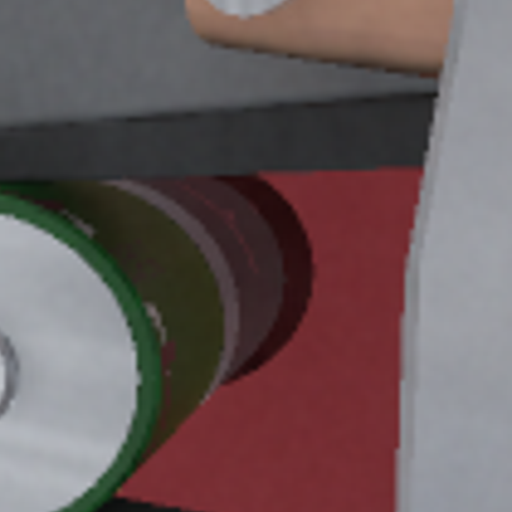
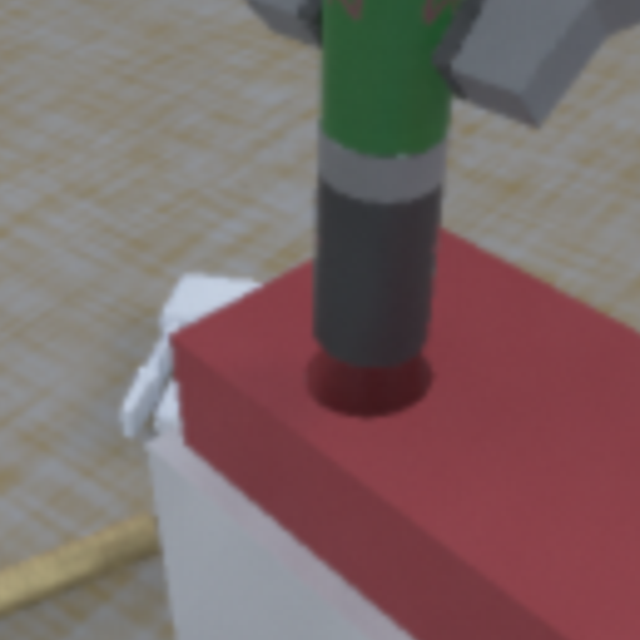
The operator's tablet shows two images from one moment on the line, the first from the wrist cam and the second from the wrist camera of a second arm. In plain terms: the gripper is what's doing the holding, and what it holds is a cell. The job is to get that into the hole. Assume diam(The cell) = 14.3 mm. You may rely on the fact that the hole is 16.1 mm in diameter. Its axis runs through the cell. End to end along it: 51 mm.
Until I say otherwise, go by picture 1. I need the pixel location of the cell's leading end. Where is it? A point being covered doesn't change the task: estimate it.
[147, 277]
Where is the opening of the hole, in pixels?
[165, 270]
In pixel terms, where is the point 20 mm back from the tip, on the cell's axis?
[89, 304]
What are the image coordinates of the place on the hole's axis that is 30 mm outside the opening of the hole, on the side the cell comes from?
[79, 253]
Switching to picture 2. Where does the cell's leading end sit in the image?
[370, 330]
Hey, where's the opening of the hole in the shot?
[368, 375]
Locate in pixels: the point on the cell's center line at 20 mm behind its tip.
[379, 196]
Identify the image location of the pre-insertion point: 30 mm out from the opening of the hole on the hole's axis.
[359, 168]
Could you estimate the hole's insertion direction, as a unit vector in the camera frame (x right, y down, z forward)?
[0.08, 0.86, 0.51]
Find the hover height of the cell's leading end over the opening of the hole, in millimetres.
7.3
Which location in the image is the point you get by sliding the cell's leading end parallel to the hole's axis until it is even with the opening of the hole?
[371, 377]
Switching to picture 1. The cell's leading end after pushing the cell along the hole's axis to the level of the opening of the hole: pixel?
[164, 280]
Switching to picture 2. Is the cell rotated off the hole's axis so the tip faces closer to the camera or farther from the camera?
farther
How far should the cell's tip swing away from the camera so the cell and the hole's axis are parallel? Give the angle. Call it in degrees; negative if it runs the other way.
-3.5
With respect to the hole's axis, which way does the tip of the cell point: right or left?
left
